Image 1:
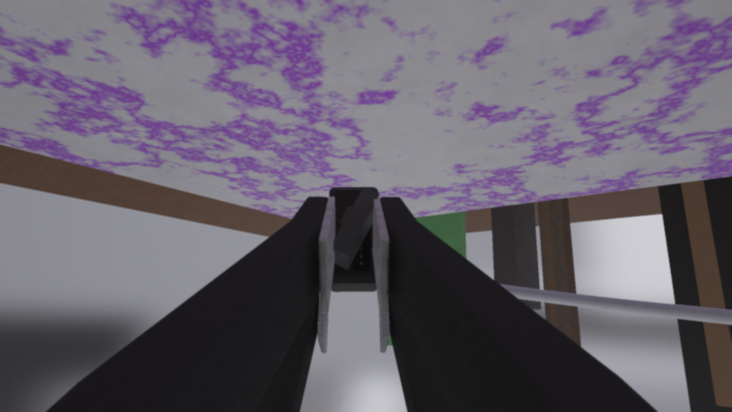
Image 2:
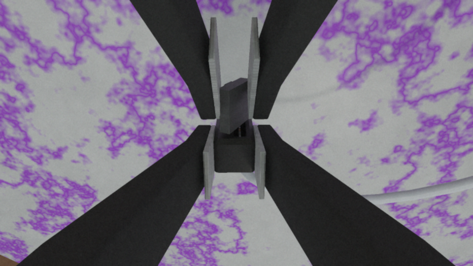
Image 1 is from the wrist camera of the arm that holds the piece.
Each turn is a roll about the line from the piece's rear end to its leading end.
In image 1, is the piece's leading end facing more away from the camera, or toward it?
away
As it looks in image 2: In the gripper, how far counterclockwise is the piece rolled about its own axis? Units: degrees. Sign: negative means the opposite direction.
-27
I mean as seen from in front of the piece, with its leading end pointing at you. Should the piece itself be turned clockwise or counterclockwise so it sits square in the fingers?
clockwise
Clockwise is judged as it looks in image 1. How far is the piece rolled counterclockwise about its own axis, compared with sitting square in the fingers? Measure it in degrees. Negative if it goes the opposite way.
-27
